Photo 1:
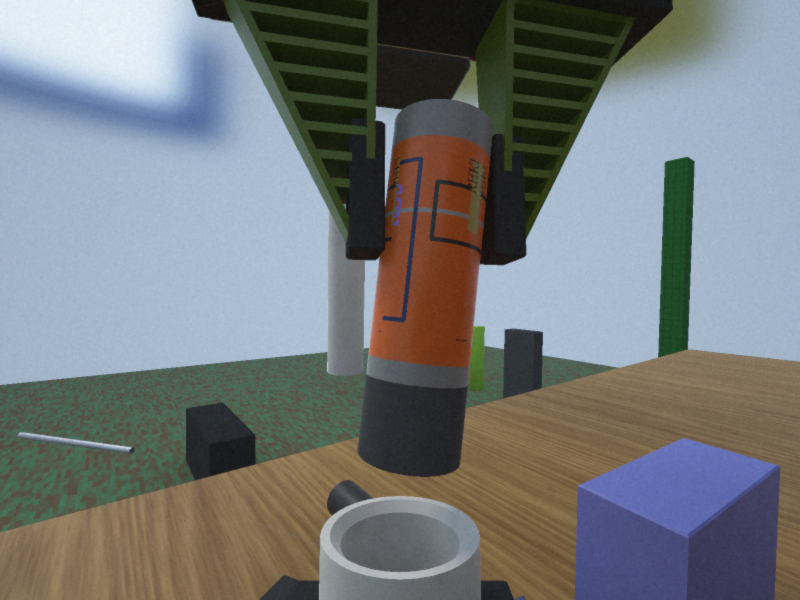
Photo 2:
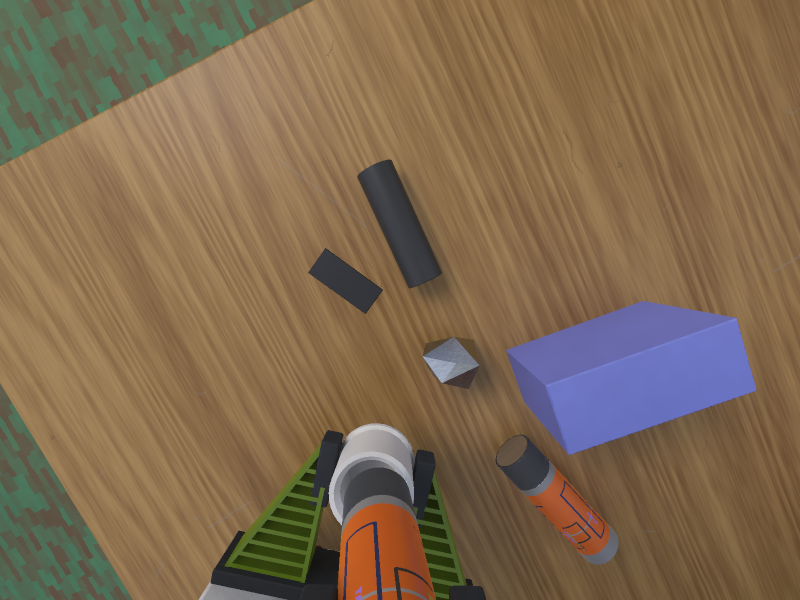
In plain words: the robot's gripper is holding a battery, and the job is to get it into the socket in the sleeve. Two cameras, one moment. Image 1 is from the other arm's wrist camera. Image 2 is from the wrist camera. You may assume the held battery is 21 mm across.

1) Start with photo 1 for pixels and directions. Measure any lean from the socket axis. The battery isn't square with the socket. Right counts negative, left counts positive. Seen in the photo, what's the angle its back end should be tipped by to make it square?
6°
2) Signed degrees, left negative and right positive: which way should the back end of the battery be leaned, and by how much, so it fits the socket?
-6°
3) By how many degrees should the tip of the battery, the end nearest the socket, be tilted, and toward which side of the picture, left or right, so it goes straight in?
6° to the right
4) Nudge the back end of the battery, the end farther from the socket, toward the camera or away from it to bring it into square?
Away from it
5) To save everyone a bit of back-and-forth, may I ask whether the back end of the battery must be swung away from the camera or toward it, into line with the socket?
Away
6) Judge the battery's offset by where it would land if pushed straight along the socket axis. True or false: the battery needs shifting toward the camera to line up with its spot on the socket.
True
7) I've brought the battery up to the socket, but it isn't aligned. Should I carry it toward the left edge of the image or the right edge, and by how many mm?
The left edge, 1.6 mm
